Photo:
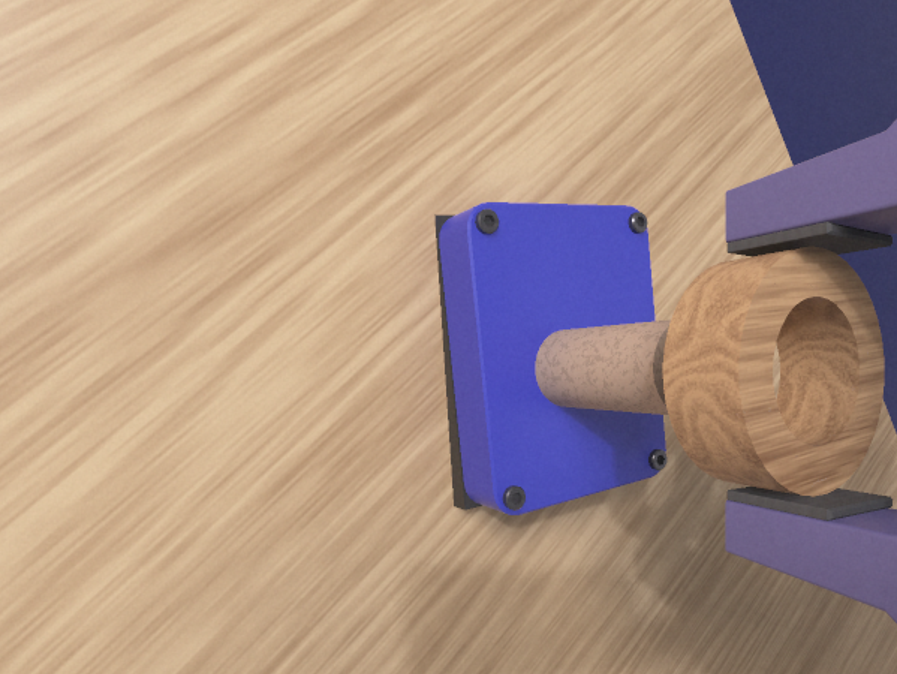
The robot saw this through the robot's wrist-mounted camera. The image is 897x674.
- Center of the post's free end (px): (688, 367)
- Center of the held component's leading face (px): (739, 371)
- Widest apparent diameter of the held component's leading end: 220 px
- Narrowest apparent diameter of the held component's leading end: 143 px
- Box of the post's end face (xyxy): [653, 318, 720, 416]
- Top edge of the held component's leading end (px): (739, 261)
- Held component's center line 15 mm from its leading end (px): (813, 371)
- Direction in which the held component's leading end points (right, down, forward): [-0.50, 0.00, 0.87]
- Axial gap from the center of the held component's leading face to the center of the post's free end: 14.8 mm
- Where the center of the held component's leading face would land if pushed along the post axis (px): (680, 371)
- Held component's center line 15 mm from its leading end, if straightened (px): (813, 371)
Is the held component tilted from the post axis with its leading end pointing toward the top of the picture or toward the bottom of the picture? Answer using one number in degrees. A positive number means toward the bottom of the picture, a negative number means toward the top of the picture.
0.0
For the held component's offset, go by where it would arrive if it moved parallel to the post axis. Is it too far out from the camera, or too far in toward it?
Too far in toward the camera, 2.3 mm.
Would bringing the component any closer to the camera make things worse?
Yes
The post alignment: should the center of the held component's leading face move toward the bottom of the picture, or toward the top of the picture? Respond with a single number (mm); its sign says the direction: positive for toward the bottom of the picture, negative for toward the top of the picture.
-0.9
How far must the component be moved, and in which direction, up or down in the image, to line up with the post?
0.9 mm up
